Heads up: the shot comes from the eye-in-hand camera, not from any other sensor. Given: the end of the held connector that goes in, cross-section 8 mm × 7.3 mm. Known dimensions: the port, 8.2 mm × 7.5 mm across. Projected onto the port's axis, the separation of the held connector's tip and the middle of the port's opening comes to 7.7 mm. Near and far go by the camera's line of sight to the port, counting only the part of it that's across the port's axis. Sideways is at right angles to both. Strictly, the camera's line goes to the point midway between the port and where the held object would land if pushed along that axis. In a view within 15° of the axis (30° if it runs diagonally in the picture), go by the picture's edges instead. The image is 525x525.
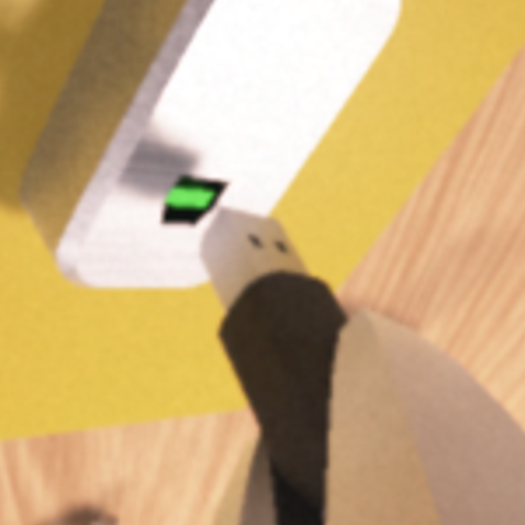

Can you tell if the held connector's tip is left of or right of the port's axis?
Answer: Right
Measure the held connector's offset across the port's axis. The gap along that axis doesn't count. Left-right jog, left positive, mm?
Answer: 1.5 mm
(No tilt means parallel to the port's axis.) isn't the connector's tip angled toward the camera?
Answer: no
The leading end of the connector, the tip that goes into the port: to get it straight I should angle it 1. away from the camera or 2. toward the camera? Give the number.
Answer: 2
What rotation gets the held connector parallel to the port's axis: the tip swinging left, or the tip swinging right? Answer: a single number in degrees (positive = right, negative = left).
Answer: -6
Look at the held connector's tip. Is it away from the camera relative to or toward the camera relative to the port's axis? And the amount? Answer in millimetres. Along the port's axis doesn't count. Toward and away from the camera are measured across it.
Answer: Toward, 0.9 mm
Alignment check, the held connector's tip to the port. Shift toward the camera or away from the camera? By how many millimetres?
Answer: Away, 0.9 mm
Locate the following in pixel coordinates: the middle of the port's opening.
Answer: (192, 202)
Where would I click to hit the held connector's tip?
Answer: (233, 234)
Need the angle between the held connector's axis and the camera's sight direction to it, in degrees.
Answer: 47°
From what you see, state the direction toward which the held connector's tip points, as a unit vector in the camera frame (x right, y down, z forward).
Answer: [-0.28, -0.76, 0.58]
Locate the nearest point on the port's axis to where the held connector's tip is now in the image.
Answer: (224, 246)
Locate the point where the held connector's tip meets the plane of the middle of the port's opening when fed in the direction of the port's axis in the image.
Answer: (199, 190)
